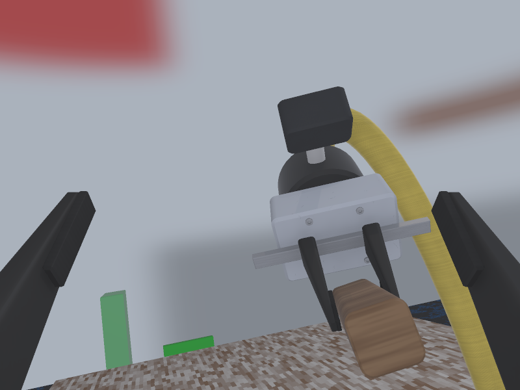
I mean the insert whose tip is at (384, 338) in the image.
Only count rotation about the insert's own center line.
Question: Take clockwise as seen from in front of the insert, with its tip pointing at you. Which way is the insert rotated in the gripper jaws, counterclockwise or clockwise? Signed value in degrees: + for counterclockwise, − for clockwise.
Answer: 7
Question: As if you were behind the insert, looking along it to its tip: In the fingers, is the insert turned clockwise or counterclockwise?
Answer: Clockwise
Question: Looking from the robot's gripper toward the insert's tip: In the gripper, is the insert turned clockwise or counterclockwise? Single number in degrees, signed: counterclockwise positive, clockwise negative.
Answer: -7
